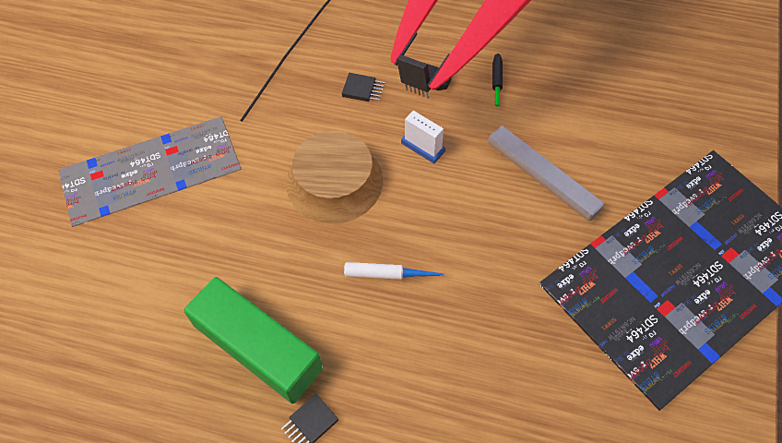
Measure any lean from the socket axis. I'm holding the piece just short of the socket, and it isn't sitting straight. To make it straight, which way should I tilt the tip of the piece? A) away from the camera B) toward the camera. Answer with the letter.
A

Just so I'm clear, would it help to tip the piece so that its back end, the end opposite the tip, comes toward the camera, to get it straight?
Yes

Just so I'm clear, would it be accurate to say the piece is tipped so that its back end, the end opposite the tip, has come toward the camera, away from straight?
No

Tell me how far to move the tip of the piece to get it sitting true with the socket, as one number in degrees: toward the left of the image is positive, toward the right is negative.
9°

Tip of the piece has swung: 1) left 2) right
2

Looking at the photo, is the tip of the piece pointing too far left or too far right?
It's pointing too far right.

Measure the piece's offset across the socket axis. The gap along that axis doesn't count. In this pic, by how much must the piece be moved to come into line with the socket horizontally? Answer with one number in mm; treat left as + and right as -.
-5.6 mm

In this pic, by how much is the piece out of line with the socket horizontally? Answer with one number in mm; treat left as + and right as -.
+5.6 mm

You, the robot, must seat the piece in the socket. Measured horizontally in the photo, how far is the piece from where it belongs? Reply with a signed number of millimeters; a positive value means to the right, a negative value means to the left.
-5.6 mm
